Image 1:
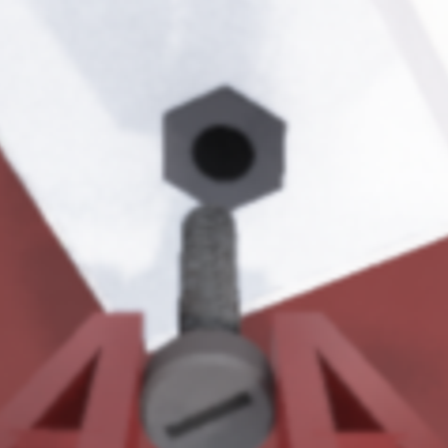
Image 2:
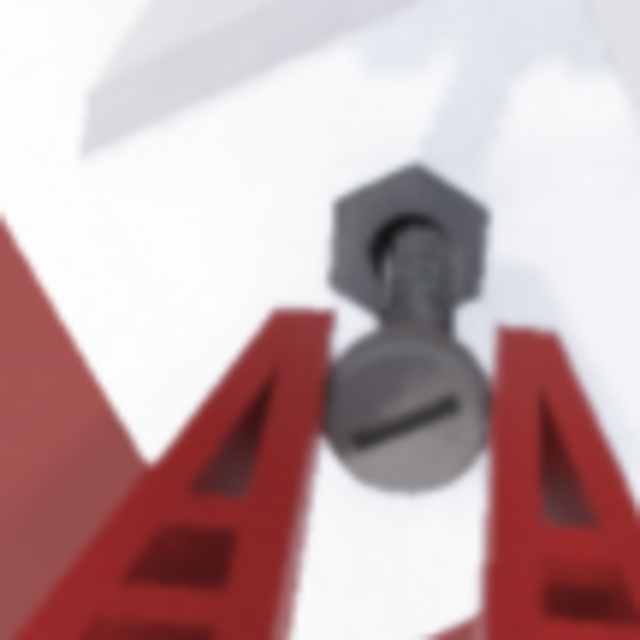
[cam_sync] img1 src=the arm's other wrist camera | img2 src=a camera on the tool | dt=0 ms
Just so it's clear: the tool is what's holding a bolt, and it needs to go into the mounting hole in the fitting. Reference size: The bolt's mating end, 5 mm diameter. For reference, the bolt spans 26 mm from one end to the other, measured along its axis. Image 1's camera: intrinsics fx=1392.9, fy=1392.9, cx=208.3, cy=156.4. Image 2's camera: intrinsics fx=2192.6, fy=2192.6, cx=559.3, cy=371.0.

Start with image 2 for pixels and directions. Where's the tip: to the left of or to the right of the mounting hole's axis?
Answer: right
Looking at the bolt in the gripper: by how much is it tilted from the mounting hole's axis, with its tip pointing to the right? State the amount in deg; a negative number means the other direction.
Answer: 8
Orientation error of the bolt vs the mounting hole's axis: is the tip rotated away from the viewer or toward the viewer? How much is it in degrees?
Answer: away, 3 degrees
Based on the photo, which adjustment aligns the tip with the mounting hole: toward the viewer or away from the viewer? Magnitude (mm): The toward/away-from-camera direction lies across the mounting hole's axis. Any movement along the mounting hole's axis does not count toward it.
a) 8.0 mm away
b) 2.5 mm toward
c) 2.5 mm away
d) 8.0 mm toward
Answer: c
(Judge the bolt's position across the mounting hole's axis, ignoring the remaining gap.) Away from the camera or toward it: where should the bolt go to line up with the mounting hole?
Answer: Away from it
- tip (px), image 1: (209, 227)
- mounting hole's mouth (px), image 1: (222, 153)
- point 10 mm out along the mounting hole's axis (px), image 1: (206, 205)
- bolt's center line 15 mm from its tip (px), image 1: (208, 323)
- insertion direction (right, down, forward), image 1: [0.15, -0.44, 0.89]
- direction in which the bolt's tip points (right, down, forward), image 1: [0.00, -0.44, 0.90]
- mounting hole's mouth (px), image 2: (409, 251)
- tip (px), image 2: (424, 260)
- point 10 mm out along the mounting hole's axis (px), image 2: (424, 303)
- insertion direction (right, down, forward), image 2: [-0.16, -0.39, 0.90]
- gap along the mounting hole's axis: 8.9 mm
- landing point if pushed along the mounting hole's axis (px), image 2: (410, 216)
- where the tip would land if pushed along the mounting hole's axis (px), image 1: (224, 180)
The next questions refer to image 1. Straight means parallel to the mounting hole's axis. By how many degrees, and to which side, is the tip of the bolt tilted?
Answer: 8° to the left
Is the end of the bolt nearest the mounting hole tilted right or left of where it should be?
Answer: left
